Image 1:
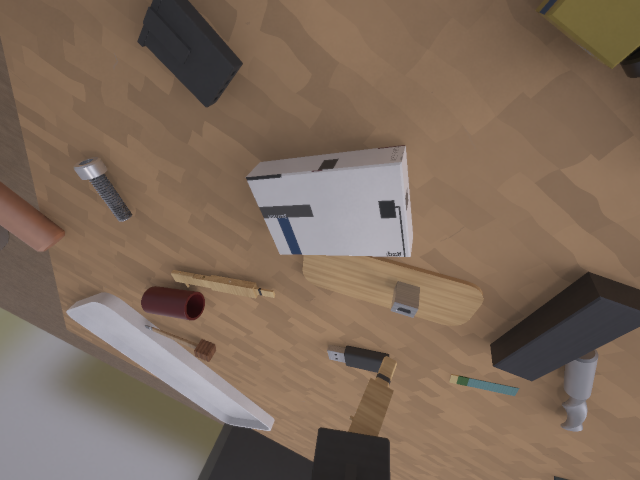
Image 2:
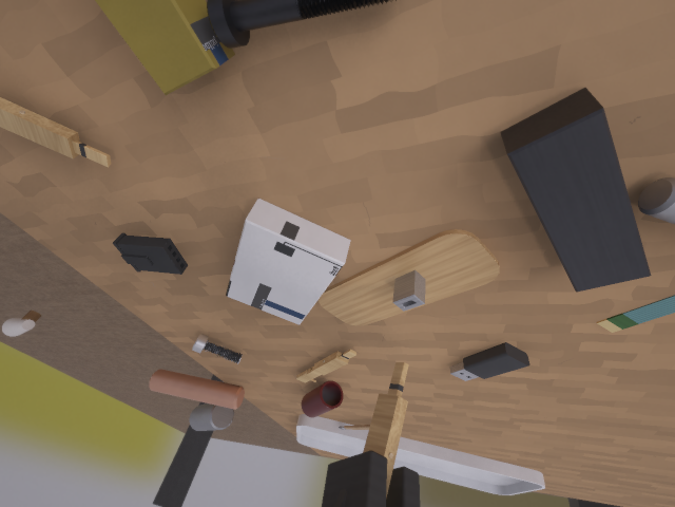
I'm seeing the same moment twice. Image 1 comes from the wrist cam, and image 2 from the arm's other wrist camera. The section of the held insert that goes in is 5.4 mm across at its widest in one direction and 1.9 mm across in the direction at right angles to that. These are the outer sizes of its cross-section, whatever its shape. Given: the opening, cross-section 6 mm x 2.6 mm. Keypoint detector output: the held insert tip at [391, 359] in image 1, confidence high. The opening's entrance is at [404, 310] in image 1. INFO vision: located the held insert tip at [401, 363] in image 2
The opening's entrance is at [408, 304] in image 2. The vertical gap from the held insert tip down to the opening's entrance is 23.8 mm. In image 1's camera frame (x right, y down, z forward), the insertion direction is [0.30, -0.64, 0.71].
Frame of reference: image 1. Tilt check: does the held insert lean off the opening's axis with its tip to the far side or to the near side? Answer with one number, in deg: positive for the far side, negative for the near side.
4
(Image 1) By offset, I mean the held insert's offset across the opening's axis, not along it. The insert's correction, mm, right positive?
2.7 mm
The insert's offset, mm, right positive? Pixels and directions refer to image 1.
-2.7 mm
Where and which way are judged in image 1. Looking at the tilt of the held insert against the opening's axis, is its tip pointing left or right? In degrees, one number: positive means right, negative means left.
11
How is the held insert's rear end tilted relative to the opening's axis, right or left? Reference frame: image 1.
Left
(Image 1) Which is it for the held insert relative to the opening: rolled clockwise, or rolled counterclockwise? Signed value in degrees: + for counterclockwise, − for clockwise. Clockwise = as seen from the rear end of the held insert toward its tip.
1
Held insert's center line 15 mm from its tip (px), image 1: [377, 394]
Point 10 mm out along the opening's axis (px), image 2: [407, 325]
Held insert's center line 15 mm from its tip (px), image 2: [390, 406]
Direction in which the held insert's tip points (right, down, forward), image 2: [0.35, -0.77, 0.53]
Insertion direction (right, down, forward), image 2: [0.20, -0.72, 0.66]
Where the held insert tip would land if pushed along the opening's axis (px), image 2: [405, 307]
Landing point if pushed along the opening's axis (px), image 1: [397, 310]
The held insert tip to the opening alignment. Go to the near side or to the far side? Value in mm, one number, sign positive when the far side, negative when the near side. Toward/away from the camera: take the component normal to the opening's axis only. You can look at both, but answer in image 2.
-2.5
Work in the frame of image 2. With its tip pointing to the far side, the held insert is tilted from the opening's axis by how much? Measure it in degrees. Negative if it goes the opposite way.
-6
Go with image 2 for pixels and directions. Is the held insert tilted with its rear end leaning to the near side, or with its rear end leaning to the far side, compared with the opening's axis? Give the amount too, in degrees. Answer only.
6° to the far side
